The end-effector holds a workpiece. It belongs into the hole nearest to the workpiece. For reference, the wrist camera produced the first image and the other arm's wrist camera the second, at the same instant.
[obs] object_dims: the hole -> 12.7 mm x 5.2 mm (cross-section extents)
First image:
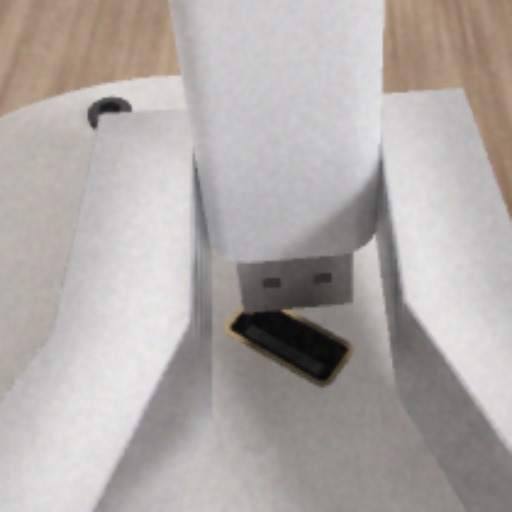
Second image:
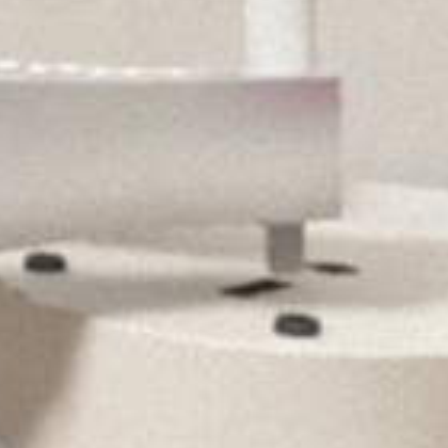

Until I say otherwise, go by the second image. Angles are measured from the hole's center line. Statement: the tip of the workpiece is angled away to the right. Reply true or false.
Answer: true

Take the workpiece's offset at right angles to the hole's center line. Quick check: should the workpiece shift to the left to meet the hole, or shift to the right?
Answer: It should shift to the left.

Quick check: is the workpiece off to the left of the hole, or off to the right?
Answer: It's off to the right.

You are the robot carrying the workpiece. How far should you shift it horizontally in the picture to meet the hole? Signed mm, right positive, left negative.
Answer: -3.5 mm

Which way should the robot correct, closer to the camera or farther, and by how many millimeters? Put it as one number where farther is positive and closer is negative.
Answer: +0.8 mm

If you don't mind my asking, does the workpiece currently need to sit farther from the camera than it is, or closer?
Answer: farther

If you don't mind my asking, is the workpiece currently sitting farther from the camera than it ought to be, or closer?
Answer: closer

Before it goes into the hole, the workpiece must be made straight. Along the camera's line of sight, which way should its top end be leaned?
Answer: Toward the camera
